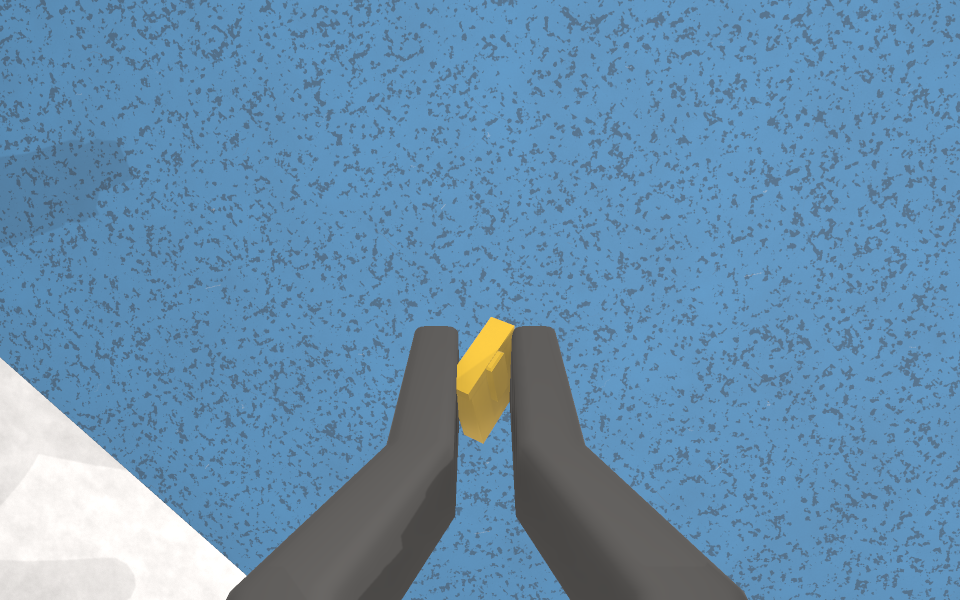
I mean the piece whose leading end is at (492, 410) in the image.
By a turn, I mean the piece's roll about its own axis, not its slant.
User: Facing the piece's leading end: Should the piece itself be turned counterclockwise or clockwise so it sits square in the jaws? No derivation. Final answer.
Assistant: Clockwise
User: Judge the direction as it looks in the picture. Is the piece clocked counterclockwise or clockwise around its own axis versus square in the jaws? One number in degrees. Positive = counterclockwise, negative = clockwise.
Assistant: -31
